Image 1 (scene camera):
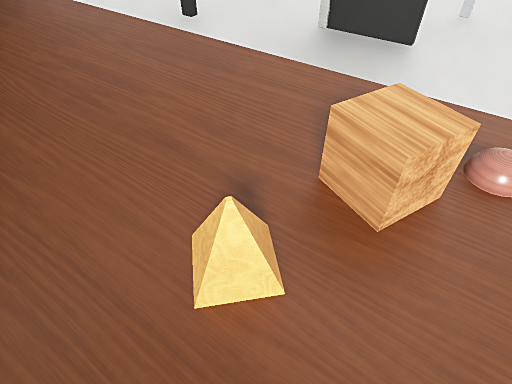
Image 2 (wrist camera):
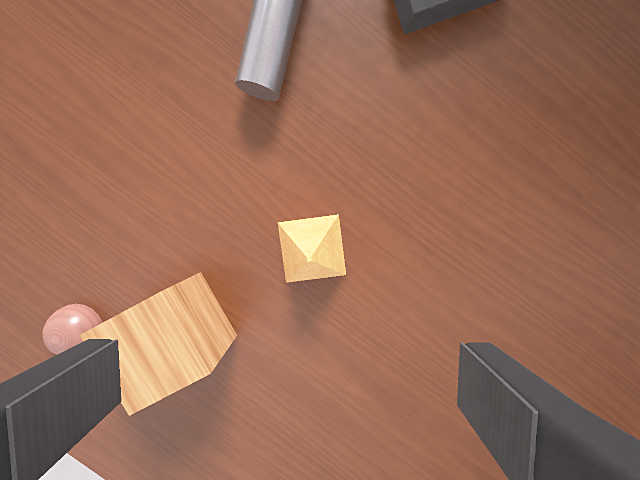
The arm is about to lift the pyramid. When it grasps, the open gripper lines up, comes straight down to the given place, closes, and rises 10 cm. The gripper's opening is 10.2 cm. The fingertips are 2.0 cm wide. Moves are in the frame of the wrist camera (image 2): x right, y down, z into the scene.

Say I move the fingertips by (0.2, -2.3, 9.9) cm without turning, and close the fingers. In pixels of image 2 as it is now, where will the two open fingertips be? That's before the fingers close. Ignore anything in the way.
(227, 266) and (390, 267)

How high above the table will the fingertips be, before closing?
2.2 cm

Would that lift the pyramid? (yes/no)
yes

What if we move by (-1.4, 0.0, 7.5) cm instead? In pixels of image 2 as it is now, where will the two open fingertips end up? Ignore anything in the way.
(184, 311) and (370, 313)

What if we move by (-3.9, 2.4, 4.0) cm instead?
(90, 386) and (325, 388)

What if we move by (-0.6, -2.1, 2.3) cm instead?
(144, 288) and (413, 290)

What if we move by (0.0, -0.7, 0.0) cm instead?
(120, 346) and (458, 349)

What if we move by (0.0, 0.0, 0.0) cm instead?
(121, 370) and (459, 373)

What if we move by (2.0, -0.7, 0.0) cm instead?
(186, 345) and (524, 349)

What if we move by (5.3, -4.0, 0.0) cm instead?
(295, 238) and (634, 240)

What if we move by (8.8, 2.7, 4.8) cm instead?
(379, 385) and (603, 387)
